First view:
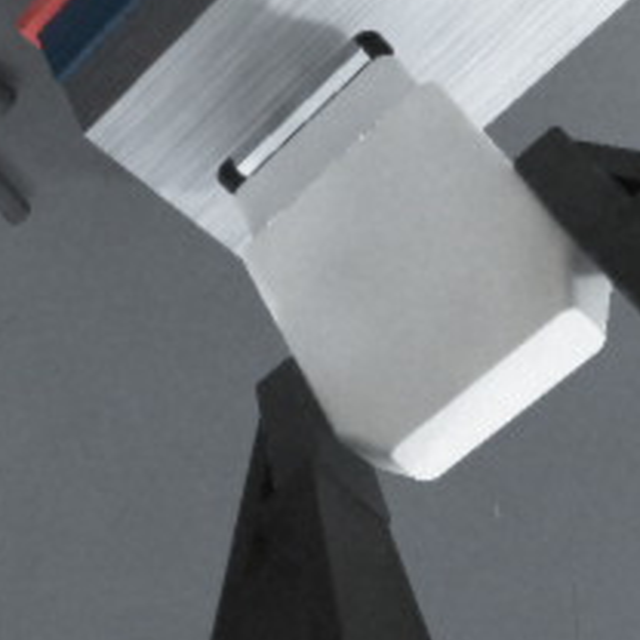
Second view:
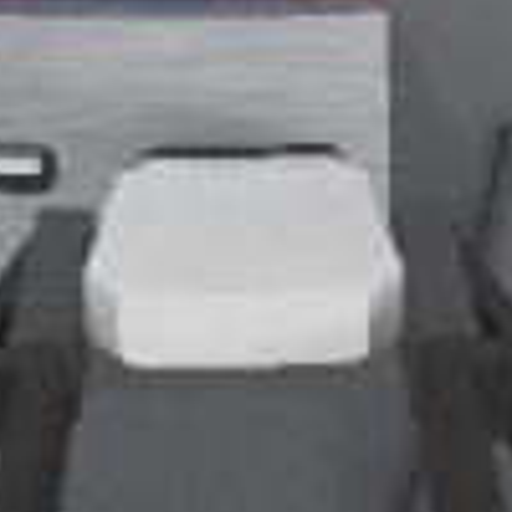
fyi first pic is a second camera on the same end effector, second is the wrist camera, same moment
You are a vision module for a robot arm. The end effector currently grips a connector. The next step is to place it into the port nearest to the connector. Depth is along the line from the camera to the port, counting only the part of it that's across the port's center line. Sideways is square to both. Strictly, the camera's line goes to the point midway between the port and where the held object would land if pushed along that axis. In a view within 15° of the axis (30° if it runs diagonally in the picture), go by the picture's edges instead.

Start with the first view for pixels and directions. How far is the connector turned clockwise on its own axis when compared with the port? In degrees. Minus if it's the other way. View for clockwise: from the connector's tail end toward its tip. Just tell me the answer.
0
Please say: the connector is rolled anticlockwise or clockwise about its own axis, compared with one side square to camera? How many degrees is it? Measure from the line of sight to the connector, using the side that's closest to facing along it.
10° anticlockwise
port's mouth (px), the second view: (242, 171)
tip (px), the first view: (320, 140)
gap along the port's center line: 6.0 mm
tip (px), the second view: (241, 182)
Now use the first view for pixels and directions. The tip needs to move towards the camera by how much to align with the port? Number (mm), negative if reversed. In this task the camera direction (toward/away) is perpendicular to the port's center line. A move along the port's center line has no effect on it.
0.1
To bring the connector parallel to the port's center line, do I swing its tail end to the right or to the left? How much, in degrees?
0°
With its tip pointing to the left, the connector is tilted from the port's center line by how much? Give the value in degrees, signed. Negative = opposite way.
0
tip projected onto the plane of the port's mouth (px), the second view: (241, 170)
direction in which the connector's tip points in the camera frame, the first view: [-0.24, -0.66, 0.71]
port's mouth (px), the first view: (304, 117)
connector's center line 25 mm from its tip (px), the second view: (242, 241)
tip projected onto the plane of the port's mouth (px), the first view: (305, 117)
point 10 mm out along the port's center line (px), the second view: (242, 191)
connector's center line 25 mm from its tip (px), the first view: (395, 249)
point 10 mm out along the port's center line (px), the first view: (330, 156)
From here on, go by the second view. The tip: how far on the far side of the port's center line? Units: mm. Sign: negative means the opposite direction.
-0.1
